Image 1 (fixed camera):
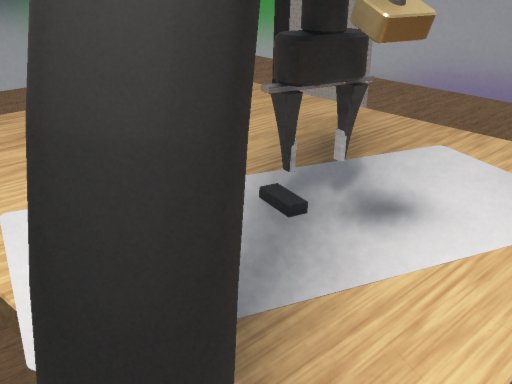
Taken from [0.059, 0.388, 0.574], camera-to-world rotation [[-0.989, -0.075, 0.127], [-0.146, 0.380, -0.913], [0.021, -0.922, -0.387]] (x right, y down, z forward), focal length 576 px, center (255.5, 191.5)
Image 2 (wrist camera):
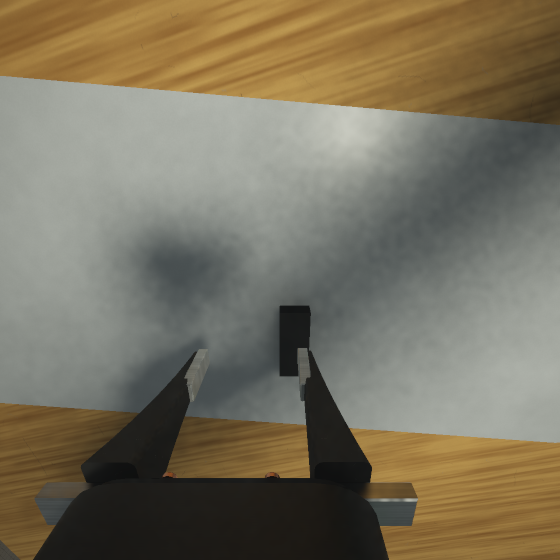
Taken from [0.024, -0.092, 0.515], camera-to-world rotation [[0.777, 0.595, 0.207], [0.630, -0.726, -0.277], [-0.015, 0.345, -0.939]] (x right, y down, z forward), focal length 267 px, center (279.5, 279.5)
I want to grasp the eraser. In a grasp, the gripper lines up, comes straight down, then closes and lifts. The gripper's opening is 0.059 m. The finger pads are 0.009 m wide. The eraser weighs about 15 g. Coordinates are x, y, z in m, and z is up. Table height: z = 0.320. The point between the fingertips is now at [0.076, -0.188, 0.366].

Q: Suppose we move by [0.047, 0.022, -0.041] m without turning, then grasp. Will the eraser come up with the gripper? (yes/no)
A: no

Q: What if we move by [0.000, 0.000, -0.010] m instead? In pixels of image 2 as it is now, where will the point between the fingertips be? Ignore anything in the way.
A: [254, 346]

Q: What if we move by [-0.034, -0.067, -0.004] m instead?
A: [160, 387]

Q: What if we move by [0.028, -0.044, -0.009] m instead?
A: [248, 405]

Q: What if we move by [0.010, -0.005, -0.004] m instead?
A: [261, 364]
